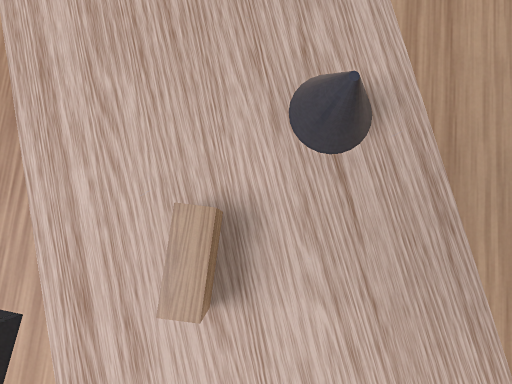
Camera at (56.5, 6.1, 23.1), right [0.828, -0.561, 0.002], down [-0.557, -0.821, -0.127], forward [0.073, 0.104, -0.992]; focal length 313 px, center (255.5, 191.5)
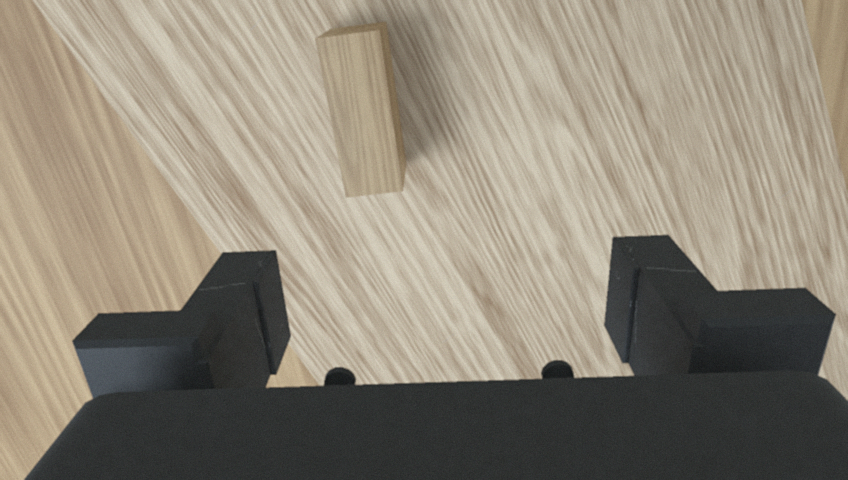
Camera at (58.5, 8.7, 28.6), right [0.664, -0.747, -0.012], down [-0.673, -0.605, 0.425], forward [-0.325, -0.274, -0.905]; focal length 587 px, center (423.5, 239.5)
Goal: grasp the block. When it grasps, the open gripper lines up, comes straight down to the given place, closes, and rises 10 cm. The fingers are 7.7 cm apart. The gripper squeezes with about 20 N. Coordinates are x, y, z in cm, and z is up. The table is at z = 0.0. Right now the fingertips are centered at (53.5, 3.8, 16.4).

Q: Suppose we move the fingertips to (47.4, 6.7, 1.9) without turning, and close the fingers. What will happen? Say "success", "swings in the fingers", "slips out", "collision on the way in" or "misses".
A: collision on the way in

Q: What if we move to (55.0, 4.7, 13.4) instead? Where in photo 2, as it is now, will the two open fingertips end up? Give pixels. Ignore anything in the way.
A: (314, 185) and (595, 172)

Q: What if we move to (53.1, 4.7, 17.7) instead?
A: (224, 312) and (579, 299)
